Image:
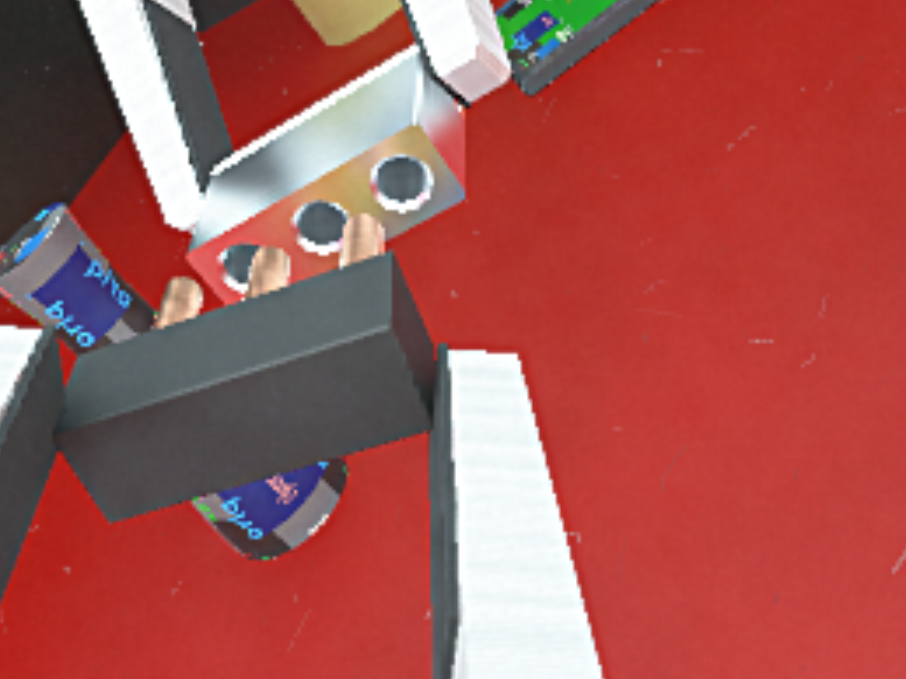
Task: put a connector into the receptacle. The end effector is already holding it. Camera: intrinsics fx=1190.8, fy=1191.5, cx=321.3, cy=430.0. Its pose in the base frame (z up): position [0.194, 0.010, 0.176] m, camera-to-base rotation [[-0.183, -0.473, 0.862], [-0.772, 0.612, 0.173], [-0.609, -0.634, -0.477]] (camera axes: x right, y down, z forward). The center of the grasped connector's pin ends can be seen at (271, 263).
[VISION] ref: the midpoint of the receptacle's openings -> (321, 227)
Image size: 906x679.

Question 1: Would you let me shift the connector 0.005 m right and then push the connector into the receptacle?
Not yet. Tilt the connector's back end 4° farther from the camera, pivoting on its leading end. Turn it 12° counterclockwise, as seen from its back end. Then make that move, and guide it straight in.
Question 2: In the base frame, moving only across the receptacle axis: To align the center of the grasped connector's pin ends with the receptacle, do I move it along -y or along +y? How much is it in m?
-y, 0.004 m
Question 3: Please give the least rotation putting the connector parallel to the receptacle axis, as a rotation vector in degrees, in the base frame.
[-1, -2, -3]
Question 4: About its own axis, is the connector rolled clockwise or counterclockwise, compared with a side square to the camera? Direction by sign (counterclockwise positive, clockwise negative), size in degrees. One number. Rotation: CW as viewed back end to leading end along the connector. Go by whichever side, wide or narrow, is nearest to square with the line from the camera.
+34
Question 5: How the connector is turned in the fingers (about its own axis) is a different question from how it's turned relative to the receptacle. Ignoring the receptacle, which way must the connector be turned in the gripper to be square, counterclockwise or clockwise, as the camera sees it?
It must be turned clockwise in the gripper.
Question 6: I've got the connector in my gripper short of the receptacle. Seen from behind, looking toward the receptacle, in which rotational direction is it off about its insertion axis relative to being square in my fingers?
Counter-clockwise
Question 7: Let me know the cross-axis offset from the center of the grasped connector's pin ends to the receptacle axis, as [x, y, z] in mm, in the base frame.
[-1.3, -3.7, -3.6]
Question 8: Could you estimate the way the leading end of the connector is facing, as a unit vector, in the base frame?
[0.96, -0.28, -0.03]
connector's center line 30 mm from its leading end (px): (243, 409)
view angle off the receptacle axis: 32°
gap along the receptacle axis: 0.010 m
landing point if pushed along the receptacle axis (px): (280, 222)
